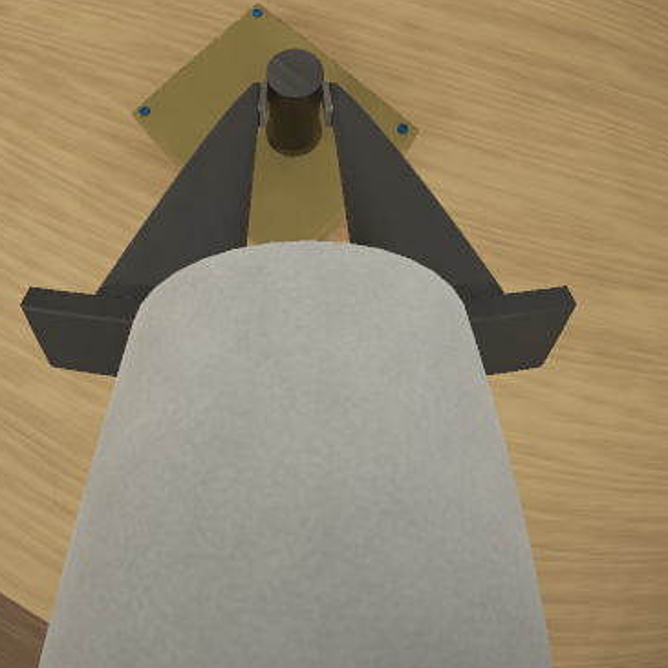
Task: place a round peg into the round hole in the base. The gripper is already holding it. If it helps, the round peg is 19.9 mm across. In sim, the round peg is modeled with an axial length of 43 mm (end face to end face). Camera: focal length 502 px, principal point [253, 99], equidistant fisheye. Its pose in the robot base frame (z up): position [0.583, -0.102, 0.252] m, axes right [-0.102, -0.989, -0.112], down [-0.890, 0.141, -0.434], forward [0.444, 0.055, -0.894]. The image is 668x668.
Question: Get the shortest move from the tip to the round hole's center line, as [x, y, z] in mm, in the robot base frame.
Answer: [2.7, -0.1, 0.0]

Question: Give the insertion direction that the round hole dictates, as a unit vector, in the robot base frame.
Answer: [0.00, 0.00, -1.00]

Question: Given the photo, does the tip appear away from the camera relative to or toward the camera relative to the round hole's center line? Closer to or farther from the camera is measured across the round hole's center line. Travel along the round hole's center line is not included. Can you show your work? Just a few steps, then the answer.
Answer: Tip at [293, 128], round hole at [293, 130]
Gap along the axis ≈ 7.8 mm
Pushed straight in, it lands at [294, 135]
Its miss has a component of 5.7 px toward the camera
Scale that way ≈ 2.14 px/mm
Offset = 5.7 / 2.14 = 2.7 mm
So: Toward

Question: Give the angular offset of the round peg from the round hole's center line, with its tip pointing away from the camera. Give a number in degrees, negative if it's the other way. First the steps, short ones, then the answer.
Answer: If it were straight, the round peg would be seen about 22° from end-on
It's seen about 27° from end-on
Its top leans 27 - 22 = 5° away from the camera, so its tip points toward the camera
So: -5

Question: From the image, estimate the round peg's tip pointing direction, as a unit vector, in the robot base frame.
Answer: [-0.07, 0.06, -1.00]
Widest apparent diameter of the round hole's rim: 57 px
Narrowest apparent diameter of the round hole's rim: 52 px
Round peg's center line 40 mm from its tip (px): [295, 77]
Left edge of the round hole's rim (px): [265, 132]
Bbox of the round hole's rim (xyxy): [265, 104, 322, 156]
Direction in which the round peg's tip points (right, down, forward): [0.06, 0.50, 0.86]
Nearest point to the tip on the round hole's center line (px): [293, 123]
